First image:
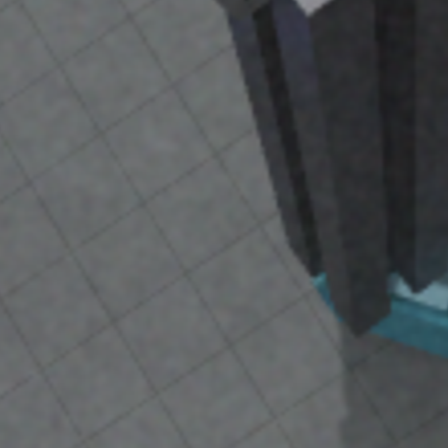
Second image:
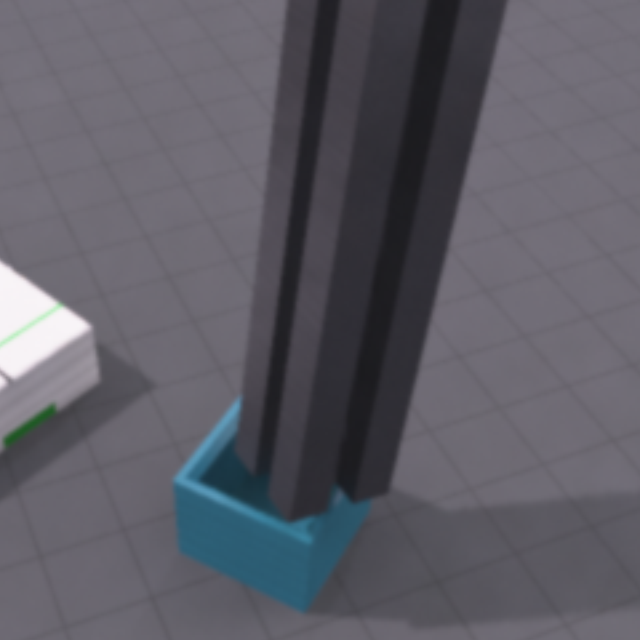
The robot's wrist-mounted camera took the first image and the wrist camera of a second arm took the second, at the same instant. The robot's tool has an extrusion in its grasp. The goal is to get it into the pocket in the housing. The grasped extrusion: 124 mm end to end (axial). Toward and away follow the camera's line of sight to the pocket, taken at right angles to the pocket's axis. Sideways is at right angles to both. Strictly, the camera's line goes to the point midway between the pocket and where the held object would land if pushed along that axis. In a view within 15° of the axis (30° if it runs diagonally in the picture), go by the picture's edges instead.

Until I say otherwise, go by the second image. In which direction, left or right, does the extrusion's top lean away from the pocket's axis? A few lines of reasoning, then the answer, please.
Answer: Tip at (310, 472)
50 mm back along its center line: (355, 219)
If it were straight, that would be at (326, 249)
The difference has a component of 28.3 px right
At about 6.93 px/mm, that's 28.3 / 6.93 = 4.1 mm
Its top leans asin(4.1 / 50) = 5° that way, so its tip points left
Answer: Right

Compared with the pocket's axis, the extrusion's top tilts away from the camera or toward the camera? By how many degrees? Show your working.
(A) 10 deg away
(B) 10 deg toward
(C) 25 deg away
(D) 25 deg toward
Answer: If it were straight, the extrusion would be seen about 39° from end-on
It's seen about 49° from end-on
Its top leans 49 - 39 = 10° away from the camera, so its tip points toward the camera
Answer: A

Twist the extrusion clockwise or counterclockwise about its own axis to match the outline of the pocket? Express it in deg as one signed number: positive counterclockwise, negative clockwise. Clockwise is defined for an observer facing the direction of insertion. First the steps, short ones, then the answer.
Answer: Across its tip, its midline runs from (260, 486) to (358, 458)
Matched to the pocket, that would run from (284, 503) to (335, 442)
So it's rolled about 33° clockwise
Answer: 33

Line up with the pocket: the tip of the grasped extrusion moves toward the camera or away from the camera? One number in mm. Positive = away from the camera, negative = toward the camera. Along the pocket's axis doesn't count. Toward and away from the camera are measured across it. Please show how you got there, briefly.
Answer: The second image: tip at (310, 472), pocket at (278, 459)
The first image: tip at (368, 259), pocket at (410, 231)
Let g be the gap along the axis, d the offset away from the second image's camera, and s the offset to the right in the second image
s ≈ 6.0 mm
In the second image it looks -2.1 mm out along the axis: 0.64 g + 0.77 d - 0.02 s = -2.1
In the first image it looks -8.6 mm across the axis (right is positive): 0.94 d - 0.34 s = -8.6
Solving: g = 5.3 mm, d = -7.0 mm
Answer: 7.0

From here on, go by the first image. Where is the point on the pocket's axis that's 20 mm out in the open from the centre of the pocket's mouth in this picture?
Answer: (389, 186)

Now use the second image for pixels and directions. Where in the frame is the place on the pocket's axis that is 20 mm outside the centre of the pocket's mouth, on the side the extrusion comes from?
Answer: (280, 384)

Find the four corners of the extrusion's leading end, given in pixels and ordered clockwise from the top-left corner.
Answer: (234, 451), (329, 425), (388, 493), (289, 523)

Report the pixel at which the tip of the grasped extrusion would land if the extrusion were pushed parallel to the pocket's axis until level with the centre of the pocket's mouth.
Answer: (309, 490)

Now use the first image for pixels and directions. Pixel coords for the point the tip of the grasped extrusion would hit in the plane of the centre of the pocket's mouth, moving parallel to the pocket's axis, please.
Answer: (374, 269)

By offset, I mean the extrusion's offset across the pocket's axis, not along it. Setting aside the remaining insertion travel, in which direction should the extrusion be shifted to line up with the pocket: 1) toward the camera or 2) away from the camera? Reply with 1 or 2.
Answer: 2

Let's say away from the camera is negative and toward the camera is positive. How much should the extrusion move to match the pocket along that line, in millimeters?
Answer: -2.9 mm
